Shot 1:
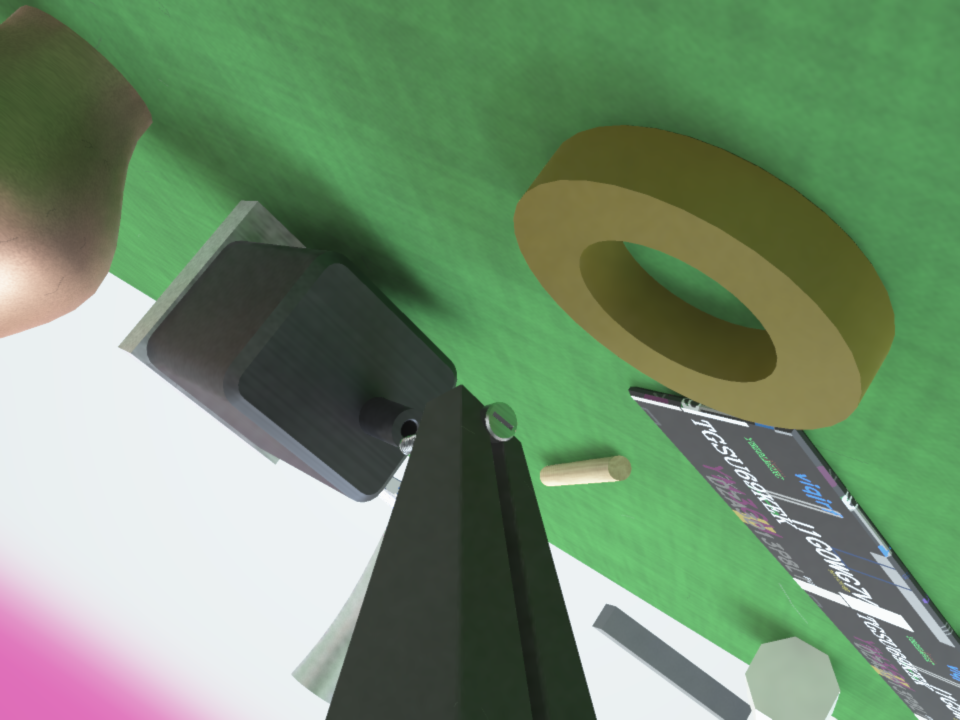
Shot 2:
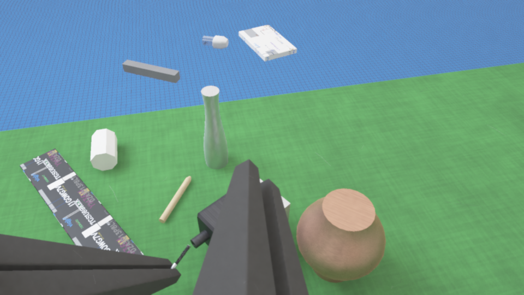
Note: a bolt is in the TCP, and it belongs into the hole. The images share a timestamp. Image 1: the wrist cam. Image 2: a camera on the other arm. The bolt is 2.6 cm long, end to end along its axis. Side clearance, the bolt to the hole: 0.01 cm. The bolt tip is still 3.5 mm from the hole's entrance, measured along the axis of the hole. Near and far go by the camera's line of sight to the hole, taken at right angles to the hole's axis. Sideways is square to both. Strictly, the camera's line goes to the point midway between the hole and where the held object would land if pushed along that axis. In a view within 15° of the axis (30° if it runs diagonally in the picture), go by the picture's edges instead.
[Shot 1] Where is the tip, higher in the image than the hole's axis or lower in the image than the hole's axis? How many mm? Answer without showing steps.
Lower, 2.7 mm

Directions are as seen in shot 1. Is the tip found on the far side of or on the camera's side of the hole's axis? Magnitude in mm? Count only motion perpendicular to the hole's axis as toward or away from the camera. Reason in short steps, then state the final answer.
Shot 1: tip at [406, 446], hole at [409, 429]
Shot 2: tip at [189, 245], hole at [193, 244]
Let g be the gap along the axis, d the offset away from shot 1's camera, and s the offset downward in shot 1
s ≈ 2.7 mm
In shot 1 it looks 0.5 mm out along the axis: 0.56 g + 0.83 d - 0.01 s = 0.5
In shot 2 it looks 2.7 mm out along the axis: 0.97 g + 0.17 d - 0.16 s = 2.7
Solving: g = 3.5 mm, d = -1.8 mm
Final answer: Camera's side, 1.8 mm
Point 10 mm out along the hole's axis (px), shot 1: [442, 442]
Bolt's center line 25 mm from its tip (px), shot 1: [497, 422]
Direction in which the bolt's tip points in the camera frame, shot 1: [-0.58, 0.21, 0.79]
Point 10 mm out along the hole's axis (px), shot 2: [181, 253]
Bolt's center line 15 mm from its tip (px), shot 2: [175, 265]
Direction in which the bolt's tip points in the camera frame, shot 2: [0.55, -0.75, 0.36]
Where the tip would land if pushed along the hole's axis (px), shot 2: [193, 242]
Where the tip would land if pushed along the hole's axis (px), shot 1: [396, 441]

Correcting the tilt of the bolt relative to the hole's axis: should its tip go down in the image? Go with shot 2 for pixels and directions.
Yes

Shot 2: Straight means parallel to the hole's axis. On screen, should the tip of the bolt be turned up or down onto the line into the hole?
down
